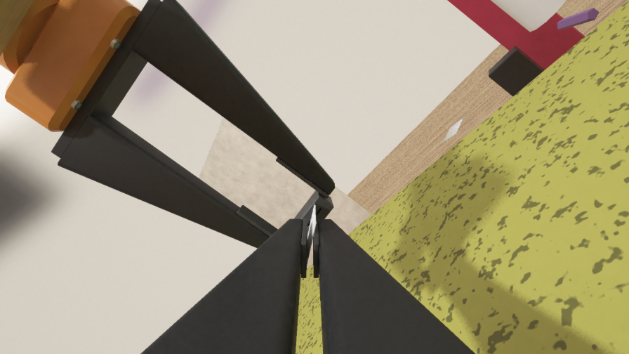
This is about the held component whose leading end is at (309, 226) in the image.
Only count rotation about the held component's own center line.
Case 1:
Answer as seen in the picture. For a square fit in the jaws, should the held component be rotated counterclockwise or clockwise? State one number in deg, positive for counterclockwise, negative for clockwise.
11
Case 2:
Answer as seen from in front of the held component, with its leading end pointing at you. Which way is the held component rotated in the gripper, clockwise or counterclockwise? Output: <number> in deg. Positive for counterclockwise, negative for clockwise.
11
